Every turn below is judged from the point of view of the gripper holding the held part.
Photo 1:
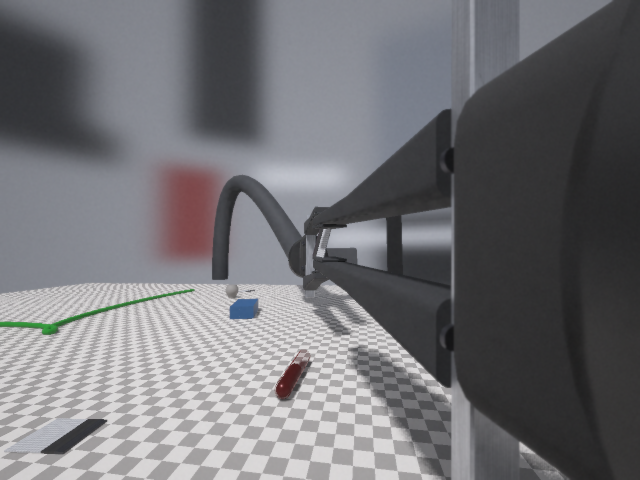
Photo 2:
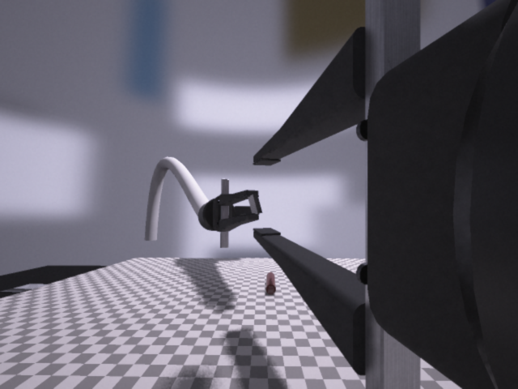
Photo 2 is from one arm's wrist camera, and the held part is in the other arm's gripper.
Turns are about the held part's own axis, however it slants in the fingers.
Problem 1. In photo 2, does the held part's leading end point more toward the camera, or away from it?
toward
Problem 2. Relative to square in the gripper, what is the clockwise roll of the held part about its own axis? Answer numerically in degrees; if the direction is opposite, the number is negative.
+15.7
